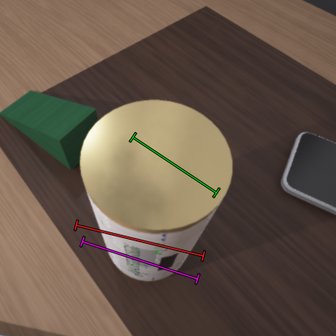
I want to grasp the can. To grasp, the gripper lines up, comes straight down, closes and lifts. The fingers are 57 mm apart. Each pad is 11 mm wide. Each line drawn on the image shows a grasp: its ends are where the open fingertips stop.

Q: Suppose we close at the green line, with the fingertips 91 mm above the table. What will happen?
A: A finger hits the can on the way in.
